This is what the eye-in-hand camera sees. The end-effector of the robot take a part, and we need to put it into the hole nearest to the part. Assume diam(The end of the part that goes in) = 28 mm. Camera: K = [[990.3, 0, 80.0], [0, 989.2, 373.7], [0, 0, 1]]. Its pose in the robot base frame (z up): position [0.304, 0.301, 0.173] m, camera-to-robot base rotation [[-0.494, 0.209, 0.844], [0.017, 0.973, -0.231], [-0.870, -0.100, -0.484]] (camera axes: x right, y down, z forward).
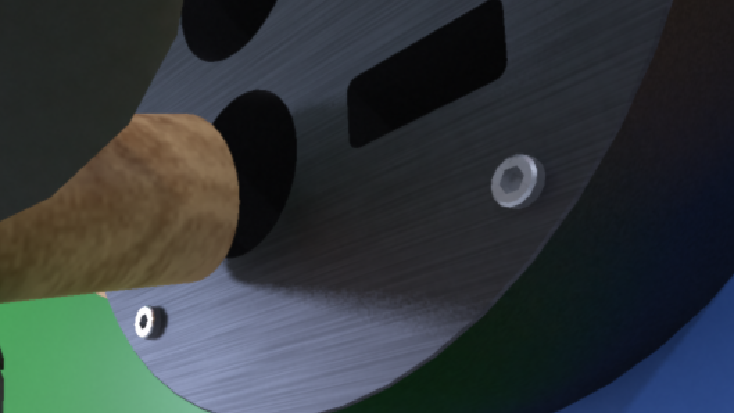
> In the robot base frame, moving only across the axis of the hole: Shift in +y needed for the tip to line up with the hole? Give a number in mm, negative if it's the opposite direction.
-5.0
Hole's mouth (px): (239, 174)
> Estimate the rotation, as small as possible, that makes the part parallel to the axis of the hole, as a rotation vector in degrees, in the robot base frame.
[14, -1, 0]
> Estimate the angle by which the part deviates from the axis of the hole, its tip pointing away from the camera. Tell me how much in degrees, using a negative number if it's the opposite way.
6
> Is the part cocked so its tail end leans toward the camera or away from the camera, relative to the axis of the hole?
Toward
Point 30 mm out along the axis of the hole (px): (87, 136)
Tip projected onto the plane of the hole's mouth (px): (228, 209)
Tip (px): (183, 199)
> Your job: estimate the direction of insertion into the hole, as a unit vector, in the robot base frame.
[0.00, 0.00, -1.00]
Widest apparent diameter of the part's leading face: 168 px
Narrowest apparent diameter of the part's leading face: 103 px
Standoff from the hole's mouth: 9.4 mm
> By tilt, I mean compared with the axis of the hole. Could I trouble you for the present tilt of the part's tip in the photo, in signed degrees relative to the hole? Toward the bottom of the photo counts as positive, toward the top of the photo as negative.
-12°
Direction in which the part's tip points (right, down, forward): [0.85, -0.13, 0.52]
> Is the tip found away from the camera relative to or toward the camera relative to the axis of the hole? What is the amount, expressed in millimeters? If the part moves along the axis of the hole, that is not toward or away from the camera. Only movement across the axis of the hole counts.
Away, 0.7 mm
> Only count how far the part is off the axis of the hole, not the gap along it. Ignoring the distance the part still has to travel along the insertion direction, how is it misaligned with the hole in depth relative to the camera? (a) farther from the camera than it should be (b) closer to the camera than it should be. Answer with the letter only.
a
